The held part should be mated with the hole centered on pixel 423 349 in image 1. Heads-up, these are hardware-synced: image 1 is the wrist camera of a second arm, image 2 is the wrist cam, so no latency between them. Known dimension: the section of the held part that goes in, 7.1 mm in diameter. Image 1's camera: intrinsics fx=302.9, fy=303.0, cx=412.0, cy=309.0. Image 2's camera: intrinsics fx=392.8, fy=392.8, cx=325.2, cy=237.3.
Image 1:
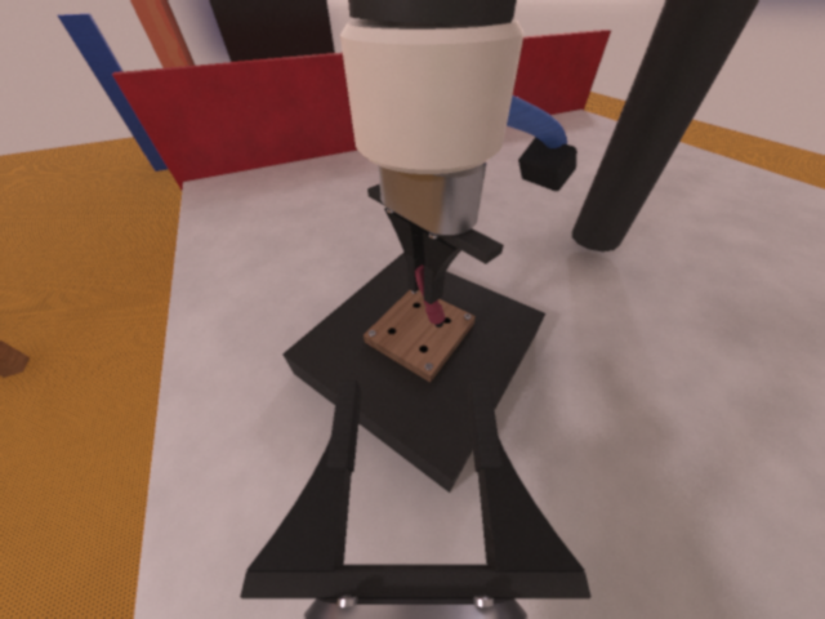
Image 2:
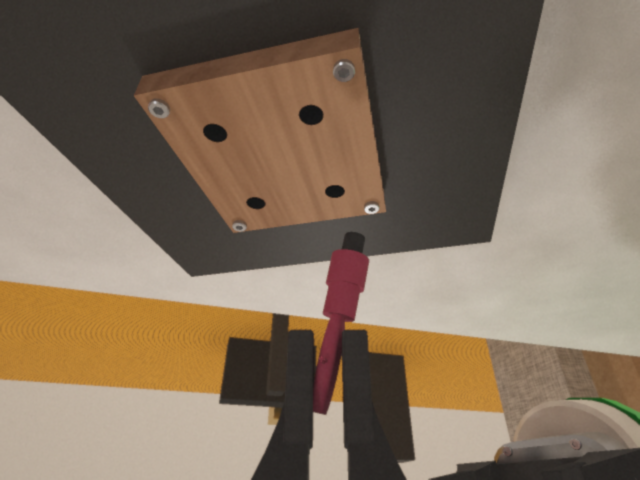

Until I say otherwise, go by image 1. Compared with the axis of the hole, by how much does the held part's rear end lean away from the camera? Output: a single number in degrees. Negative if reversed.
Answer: 1.1

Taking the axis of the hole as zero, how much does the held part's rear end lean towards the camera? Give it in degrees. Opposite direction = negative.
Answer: -1.1

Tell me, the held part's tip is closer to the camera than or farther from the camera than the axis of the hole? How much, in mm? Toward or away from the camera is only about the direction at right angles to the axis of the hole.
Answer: 3.3 mm farther

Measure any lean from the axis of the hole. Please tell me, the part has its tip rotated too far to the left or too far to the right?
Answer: Too far to the right.

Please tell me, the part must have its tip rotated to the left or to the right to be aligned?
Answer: To the left.

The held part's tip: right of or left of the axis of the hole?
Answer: Right

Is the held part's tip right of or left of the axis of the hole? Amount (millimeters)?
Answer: 11.6 mm right
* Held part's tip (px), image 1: (439, 324)
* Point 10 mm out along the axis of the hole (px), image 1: (423, 341)
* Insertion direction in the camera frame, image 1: [0.01, 0.68, 0.73]
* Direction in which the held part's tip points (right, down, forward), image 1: [0.29, 0.68, 0.67]
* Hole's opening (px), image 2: (334, 191)
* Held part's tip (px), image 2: (355, 236)
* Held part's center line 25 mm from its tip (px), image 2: (340, 308)
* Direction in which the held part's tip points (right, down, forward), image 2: [0.21, -0.89, 0.40]
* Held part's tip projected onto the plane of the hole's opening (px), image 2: (351, 173)
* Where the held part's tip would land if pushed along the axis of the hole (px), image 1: (437, 346)

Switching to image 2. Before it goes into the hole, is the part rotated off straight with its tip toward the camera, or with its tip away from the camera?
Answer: It's rotated with its tip toward the camera.

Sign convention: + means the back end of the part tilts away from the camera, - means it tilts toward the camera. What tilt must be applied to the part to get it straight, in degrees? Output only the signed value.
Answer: -9.7
